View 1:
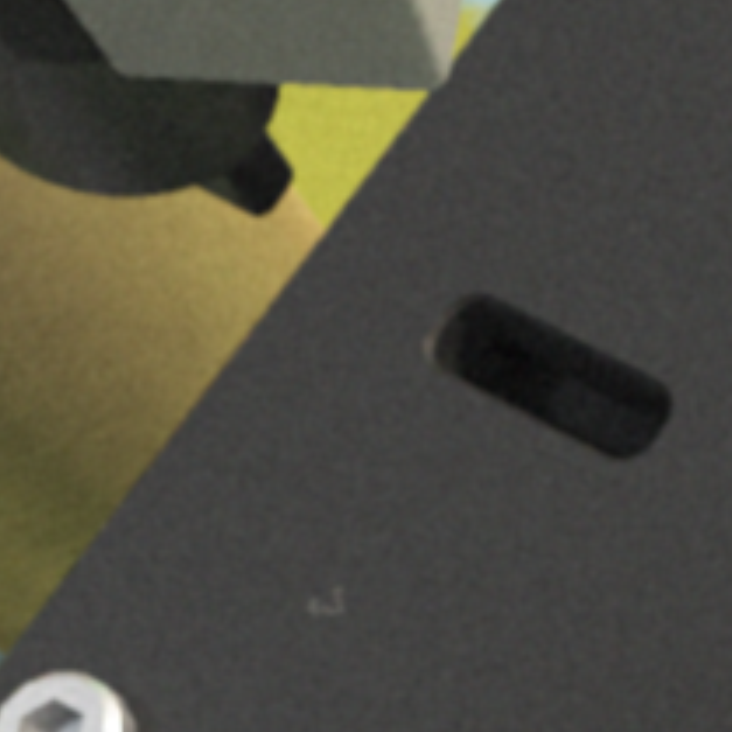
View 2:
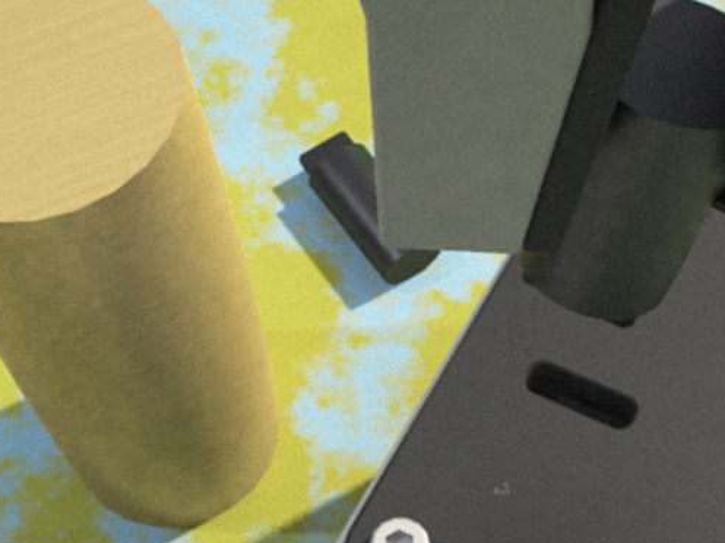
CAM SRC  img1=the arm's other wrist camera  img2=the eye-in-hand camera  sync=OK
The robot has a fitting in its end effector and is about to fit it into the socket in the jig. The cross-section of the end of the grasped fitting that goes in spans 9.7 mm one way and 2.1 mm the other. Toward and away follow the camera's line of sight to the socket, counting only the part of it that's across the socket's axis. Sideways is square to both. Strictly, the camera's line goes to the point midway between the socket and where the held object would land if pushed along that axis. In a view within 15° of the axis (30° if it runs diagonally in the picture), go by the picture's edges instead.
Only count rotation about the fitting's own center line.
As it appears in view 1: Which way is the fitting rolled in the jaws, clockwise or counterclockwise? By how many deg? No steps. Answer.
clockwise, 25°

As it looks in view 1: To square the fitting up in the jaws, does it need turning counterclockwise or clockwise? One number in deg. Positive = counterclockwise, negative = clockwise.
25
